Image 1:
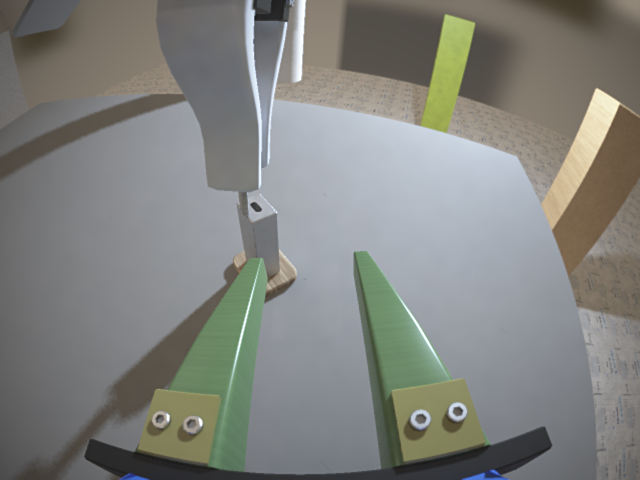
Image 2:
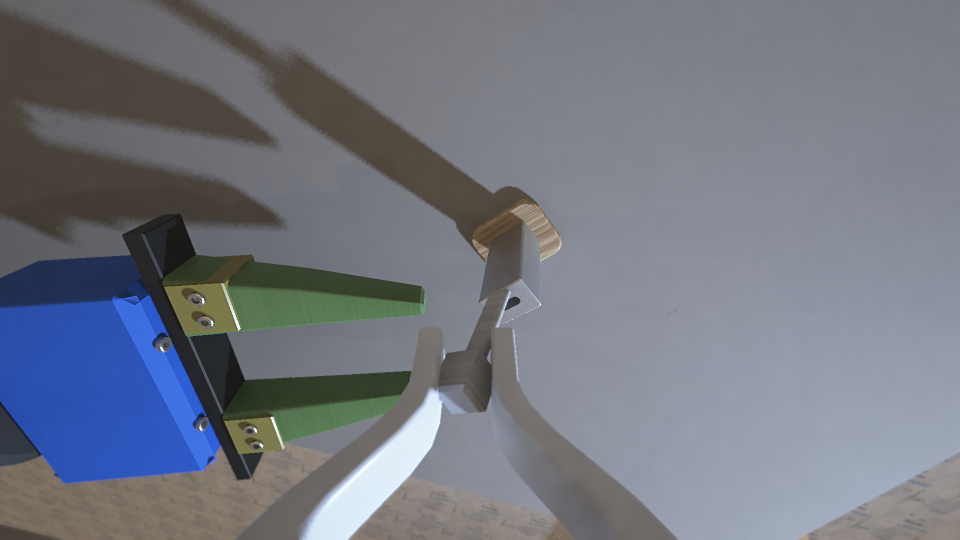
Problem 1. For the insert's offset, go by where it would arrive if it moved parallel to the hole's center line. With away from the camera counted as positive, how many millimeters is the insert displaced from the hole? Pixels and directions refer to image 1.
-1.9 mm

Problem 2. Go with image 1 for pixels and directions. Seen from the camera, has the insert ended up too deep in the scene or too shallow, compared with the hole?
Too shallow

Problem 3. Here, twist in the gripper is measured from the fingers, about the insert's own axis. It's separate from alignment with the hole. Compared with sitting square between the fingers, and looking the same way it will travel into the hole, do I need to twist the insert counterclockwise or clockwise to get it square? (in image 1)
clockwise

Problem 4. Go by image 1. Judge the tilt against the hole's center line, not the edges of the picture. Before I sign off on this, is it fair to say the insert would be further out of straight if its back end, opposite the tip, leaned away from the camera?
No

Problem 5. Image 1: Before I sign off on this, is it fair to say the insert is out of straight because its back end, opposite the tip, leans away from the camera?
No

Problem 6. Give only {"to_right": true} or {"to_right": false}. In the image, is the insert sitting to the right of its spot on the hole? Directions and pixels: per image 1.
{"to_right": false}

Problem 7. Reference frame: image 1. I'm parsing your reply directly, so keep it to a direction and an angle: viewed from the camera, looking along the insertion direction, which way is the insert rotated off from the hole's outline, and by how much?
clockwise 9°

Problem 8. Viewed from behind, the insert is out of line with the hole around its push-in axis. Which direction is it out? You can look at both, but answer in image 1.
Clockwise

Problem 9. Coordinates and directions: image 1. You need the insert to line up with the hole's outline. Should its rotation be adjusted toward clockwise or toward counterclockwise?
It should be adjusted toward counterclockwise.
